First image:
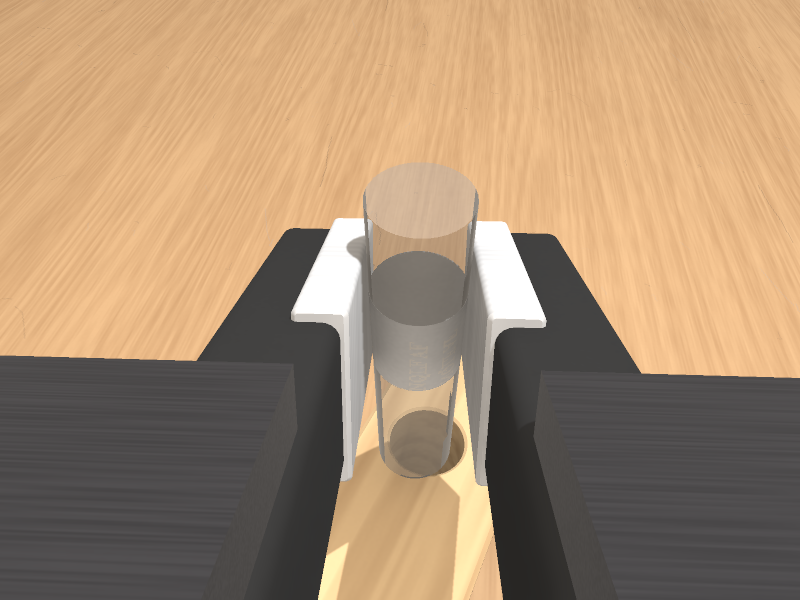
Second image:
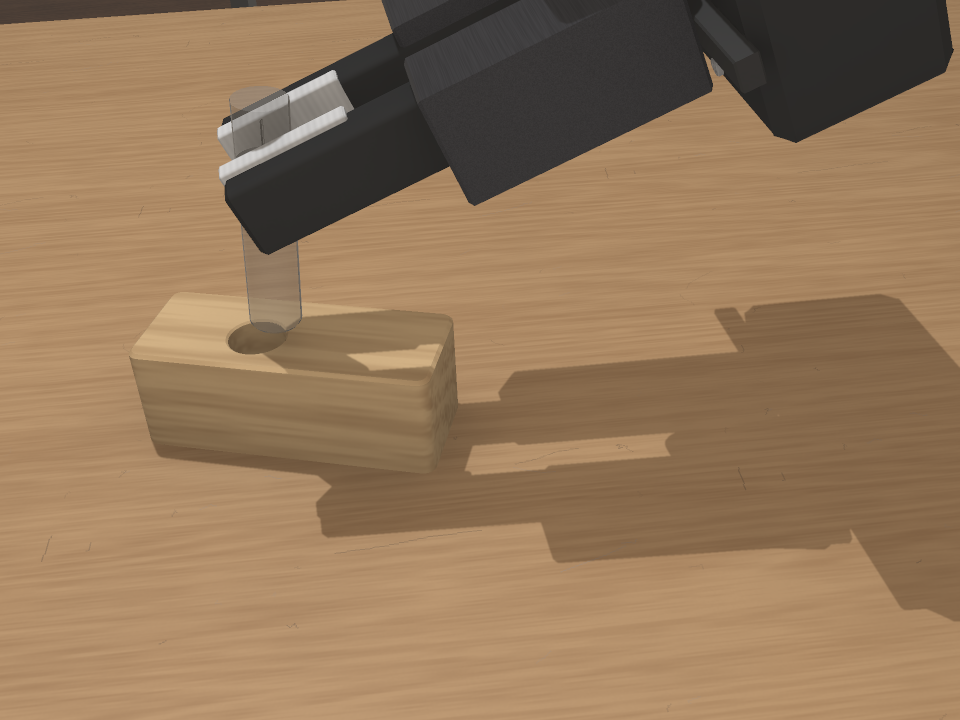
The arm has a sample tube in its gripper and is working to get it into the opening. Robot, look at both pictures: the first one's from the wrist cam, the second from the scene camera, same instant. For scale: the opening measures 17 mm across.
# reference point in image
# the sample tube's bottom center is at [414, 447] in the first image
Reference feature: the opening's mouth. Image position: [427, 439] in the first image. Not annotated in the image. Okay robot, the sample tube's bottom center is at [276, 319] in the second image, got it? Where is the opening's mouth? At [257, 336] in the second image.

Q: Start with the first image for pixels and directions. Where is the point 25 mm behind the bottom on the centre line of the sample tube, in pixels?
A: [416, 382]

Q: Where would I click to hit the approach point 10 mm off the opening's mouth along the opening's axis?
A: [431, 414]

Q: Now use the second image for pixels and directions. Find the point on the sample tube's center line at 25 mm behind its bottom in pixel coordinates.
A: [270, 245]

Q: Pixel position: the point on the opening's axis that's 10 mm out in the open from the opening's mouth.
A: [251, 307]

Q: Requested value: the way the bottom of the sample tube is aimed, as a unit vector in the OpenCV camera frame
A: [-0.05, 0.78, 0.62]

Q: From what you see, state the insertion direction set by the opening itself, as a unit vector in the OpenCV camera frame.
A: [0.03, 0.81, 0.59]

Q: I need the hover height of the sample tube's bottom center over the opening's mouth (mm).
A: 7

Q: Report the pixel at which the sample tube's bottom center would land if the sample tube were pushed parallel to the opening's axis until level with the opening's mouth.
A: [279, 339]

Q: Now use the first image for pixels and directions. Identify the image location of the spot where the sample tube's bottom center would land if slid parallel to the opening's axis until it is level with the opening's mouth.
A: [412, 464]

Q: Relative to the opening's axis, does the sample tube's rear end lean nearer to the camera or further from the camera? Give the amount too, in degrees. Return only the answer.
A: 5° nearer

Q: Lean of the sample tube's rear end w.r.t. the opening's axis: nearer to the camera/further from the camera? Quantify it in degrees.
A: 5° nearer

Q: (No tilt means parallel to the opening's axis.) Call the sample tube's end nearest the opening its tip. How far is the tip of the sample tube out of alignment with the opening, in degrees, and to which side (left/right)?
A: 3 degrees, right

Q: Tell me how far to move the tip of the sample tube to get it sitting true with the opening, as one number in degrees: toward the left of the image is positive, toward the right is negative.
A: 3°

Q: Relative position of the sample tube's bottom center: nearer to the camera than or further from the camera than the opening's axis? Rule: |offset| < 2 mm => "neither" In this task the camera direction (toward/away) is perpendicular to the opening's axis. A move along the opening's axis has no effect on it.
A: nearer

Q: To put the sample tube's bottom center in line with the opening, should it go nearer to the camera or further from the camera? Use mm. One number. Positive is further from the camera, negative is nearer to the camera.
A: +7

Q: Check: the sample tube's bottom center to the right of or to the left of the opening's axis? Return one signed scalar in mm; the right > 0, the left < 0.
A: -3

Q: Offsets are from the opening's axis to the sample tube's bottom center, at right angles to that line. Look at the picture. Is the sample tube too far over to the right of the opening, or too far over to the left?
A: left
